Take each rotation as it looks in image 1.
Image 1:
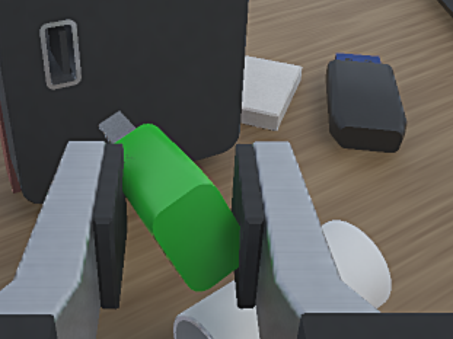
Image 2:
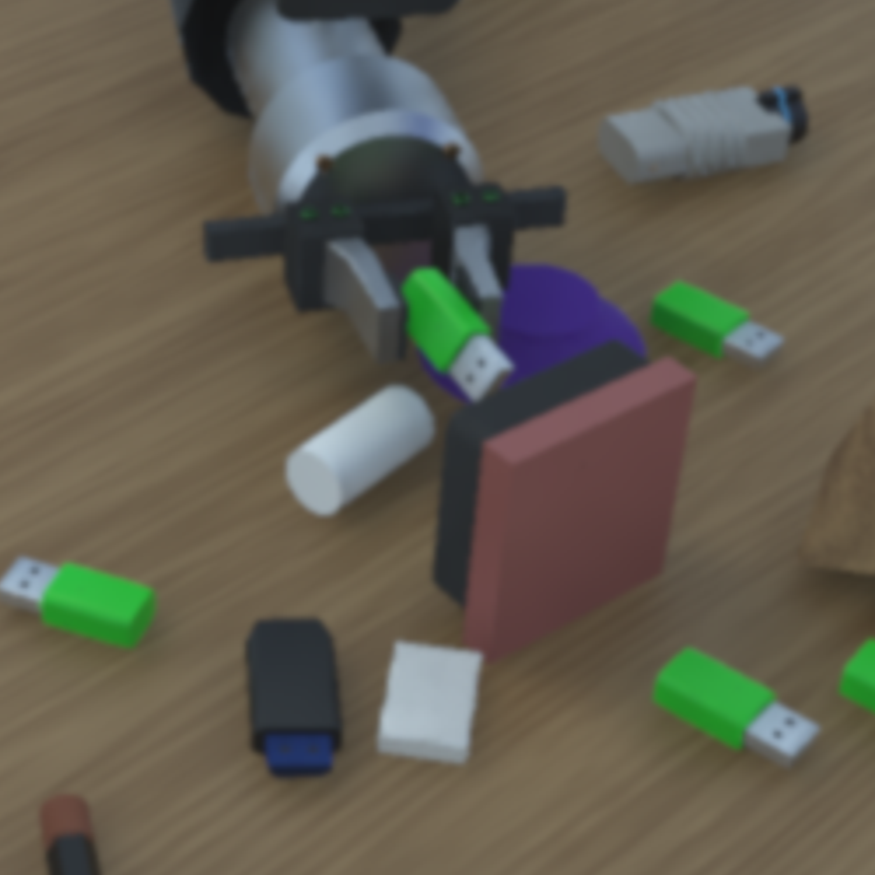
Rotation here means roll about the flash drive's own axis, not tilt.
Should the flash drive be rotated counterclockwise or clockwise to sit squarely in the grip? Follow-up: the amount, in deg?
Clockwise, 29 degrees
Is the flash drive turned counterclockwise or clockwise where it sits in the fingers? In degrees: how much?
Counterclockwise, 29 degrees
